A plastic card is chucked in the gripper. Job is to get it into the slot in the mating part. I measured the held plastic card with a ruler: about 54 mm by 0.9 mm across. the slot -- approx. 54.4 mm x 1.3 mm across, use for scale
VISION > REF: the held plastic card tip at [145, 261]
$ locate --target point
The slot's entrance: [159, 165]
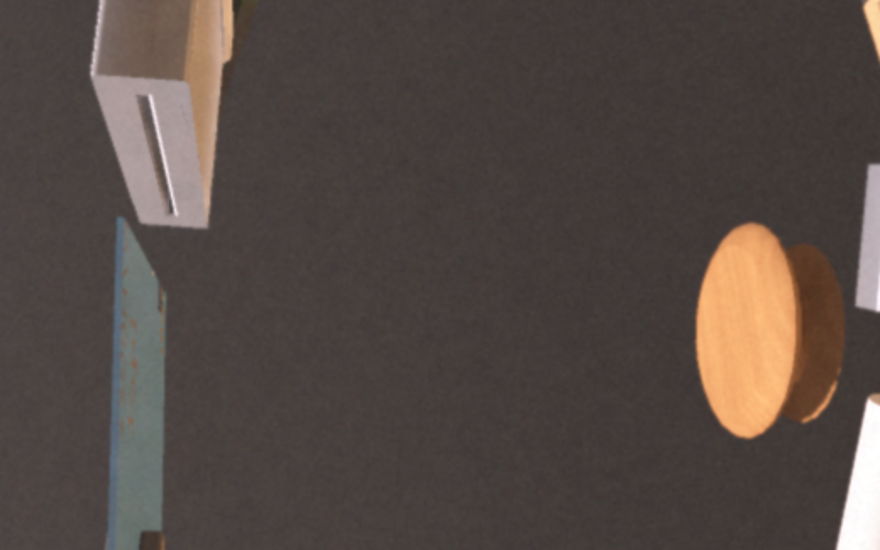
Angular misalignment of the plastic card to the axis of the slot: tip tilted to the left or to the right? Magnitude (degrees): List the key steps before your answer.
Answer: Tip at [145, 261]
30 mm back along its center line: [141, 462]
If it were straight, that would be at [123, 461]
The difference has a component of 17.4 px to the right
At about 6.94 px/mm, that's 17.4 / 6.94 = 2.5 mm
Its tail end leans asin(2.5 / 30) = 5° that way, so its tip points to the left
So: Left, 5°
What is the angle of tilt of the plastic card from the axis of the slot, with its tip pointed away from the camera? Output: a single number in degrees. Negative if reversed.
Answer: -3
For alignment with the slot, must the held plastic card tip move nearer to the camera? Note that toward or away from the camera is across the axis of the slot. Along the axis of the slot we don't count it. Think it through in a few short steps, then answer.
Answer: Tip at [145, 261], slot at [159, 165]
Gap along the axis ≈ 18.6 mm
Pushed straight in, it lands at [157, 146]
Its miss has a component of 18.6 px nearer to the camera
Scale that way ≈ 2.2 px/mm
Offset = 18.6 / 2.2 = 8.5 mm
So: No
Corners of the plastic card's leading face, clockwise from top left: [118, 219], [125, 219], [164, 291], [159, 291]
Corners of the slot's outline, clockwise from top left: [139, 99], [149, 99], [174, 215], [167, 214]
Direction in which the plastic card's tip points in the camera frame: [0.00, -0.98, 0.21]
